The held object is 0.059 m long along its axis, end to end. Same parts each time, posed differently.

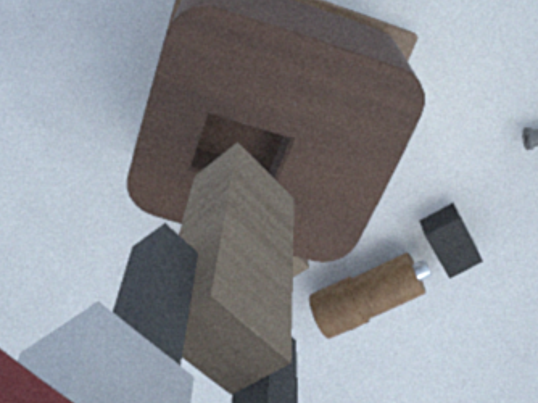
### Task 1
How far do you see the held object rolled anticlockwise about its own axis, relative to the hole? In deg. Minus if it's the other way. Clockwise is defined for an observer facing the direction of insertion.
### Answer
-29

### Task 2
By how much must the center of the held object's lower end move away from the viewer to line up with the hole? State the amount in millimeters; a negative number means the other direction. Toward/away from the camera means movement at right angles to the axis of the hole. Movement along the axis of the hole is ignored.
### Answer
-1.3

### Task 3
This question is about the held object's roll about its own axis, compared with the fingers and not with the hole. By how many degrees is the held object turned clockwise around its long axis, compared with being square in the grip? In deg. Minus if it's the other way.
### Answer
-2

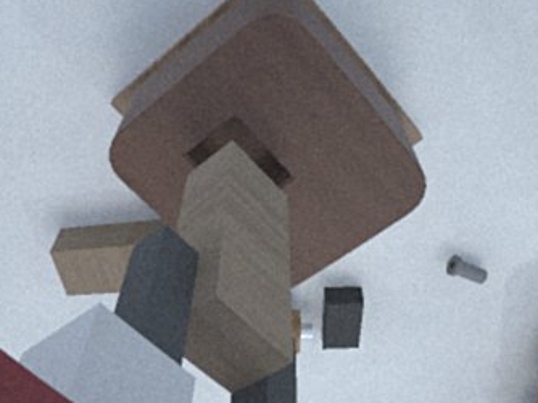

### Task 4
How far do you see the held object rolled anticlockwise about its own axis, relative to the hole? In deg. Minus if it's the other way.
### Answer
0

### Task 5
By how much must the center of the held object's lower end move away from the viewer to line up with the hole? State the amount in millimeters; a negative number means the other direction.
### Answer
0.0

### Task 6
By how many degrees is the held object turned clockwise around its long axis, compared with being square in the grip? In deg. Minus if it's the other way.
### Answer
0

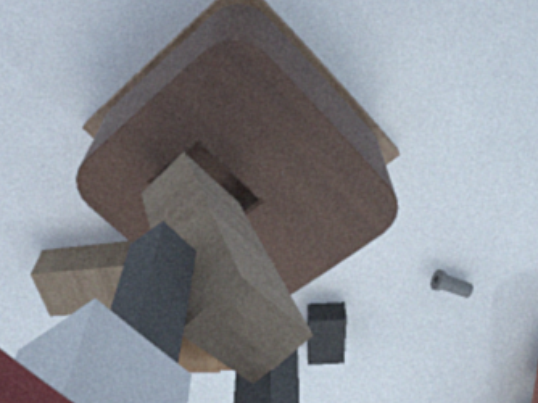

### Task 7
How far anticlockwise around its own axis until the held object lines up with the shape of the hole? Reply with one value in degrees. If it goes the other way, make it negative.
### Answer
2

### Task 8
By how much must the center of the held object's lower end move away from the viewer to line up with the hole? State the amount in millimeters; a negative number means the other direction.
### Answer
1.1

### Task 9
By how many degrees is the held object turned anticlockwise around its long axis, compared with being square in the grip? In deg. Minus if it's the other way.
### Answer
1

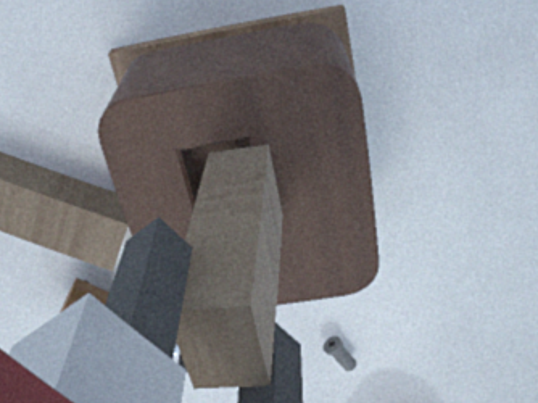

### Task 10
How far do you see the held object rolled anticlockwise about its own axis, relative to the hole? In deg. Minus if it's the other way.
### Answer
0

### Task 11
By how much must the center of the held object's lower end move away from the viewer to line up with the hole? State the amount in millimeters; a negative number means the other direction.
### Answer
1.3

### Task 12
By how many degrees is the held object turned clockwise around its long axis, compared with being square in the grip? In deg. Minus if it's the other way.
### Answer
30
